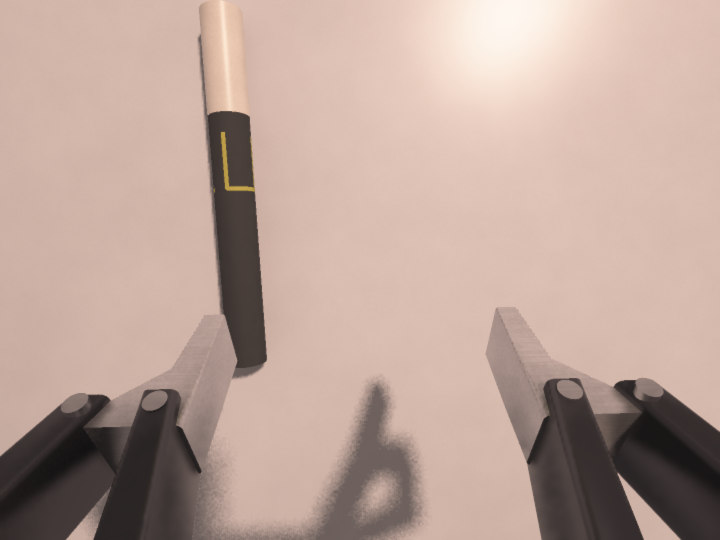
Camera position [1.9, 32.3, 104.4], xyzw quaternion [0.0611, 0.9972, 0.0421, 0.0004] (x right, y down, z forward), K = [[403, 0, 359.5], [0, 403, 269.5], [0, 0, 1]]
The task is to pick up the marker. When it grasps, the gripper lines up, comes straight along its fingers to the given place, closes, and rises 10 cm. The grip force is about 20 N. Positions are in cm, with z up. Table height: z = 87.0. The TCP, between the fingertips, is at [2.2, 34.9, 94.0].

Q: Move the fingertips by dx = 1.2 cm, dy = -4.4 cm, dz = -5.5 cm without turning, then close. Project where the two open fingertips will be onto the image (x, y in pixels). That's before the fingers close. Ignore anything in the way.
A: [229, 196] and [403, 191]

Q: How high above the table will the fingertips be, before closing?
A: 1.5 cm

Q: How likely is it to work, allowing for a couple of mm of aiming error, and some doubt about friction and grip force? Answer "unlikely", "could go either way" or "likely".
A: unlikely

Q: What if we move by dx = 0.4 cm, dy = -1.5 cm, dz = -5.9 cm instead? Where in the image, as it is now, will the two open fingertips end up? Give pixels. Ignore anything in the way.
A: [262, 266] and [429, 261]

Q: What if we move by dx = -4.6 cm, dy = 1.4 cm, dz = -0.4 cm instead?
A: [408, 365] and [656, 358]

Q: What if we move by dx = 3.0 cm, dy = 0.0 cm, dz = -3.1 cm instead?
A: [173, 326] and [373, 320]
